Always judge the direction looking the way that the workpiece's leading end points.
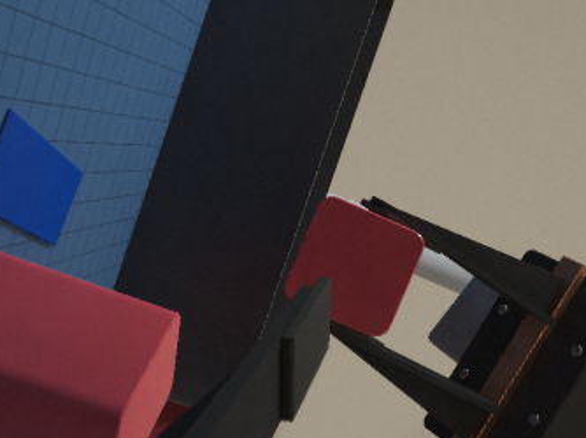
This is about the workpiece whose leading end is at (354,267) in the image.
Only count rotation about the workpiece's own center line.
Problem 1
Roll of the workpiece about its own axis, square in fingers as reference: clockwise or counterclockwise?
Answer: Clockwise

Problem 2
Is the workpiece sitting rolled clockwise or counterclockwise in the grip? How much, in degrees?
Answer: Clockwise, 8°
